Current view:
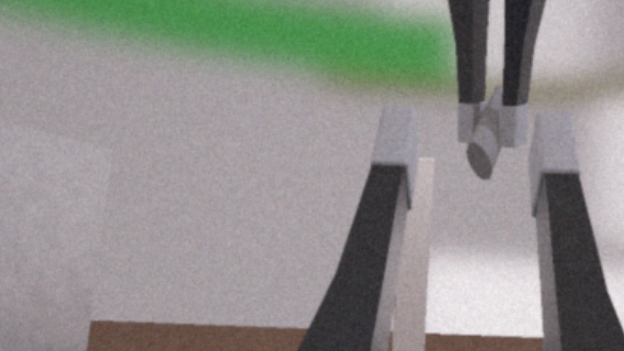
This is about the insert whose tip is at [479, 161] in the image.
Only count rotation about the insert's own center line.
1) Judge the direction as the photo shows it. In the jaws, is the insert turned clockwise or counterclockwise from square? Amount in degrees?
Counterclockwise, 15°

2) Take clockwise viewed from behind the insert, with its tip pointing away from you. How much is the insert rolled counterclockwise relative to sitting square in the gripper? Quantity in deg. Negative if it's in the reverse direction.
-15
